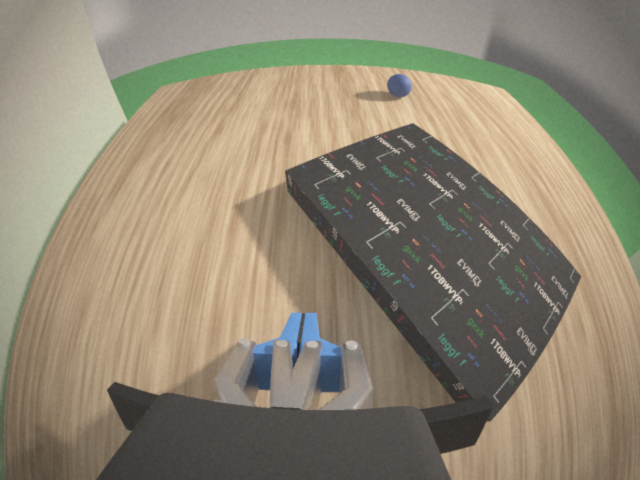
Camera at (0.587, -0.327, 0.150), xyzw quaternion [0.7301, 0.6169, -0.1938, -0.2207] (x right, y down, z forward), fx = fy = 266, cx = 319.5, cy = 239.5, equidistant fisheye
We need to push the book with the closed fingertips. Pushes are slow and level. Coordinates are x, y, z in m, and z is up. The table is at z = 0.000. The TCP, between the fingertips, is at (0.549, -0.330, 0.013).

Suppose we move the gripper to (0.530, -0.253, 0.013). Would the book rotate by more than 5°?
Yes.

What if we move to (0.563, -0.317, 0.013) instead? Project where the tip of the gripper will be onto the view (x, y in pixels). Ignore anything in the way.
(332, 349)
